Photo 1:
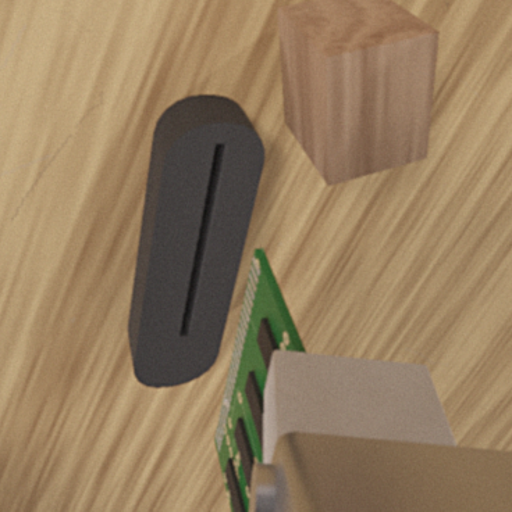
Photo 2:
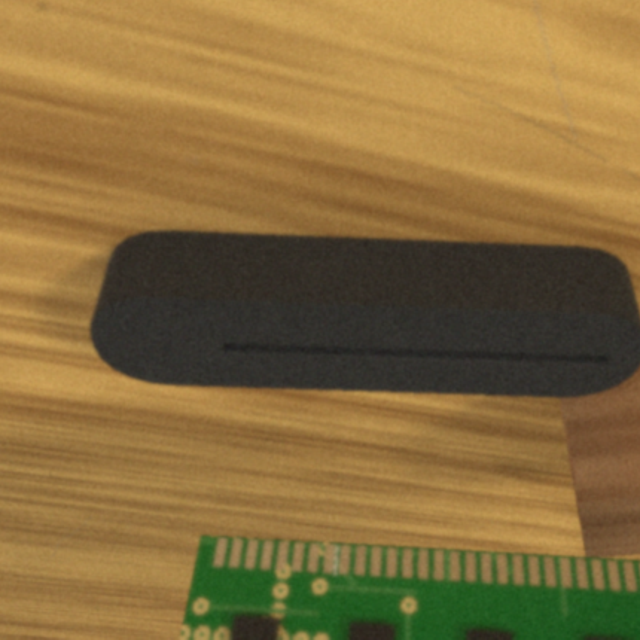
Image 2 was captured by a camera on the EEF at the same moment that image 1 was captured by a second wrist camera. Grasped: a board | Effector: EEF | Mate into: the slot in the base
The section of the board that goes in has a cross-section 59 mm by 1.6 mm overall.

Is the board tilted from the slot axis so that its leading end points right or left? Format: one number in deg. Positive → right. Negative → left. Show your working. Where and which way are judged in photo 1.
Leading end at [235, 355]
10 mm back along its center line: [249, 403]
If it were straight, that would be at [250, 401]
The difference has a component of 1.4 px left
At about 5.63 px/mm, that's 1.4 / 5.63 = 0.2 mm
Its tail end leans asin(0.2 / 10) = 1° that way, so its leading end points right
Answer: 1

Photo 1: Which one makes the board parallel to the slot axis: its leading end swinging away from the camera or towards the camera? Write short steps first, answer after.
If it were straight, the board would be seen about 56° from end-on
It's seen about 59° from end-on
Its tail end leans 59 - 56 = 3° away from the camera, so its leading end points towards the camera
Answer: Away

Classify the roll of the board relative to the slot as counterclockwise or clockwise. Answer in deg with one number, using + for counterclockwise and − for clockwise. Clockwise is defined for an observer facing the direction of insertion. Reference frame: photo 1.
3

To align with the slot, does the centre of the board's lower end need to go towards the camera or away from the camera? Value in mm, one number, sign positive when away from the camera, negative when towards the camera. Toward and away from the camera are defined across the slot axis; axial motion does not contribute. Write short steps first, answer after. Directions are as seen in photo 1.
Photo 1: leading end at [235, 355], slot at [200, 249]
Photo 2: leading end at [427, 549], slot at [418, 354]
Let g be the gap along the axis, d the offset away from photo 1's camera, and s the offset to the right in photo 1
s ≈ -0.1 mm
In photo 1 it looks 21.4 mm out along the axis: 0.71 g + 0.7 d = 21.4
In photo 2 it looks 0.1 mm across the axis (right is positive): -0.97 d + 0.26 s = 0.1
Solving: g = 30.3 mm, d = -0.1 mm
Answer: 0.1
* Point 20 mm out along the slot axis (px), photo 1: [222, 315]
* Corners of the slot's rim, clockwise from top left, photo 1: [216, 145], [226, 145], [188, 335], [179, 336]
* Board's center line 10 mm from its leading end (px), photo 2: [425, 631]
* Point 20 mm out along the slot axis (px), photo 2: [423, 476]
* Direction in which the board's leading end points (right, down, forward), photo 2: [0.06, -0.72, 0.69]
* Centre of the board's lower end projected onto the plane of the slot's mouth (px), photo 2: [418, 354]
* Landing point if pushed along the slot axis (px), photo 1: [200, 249]
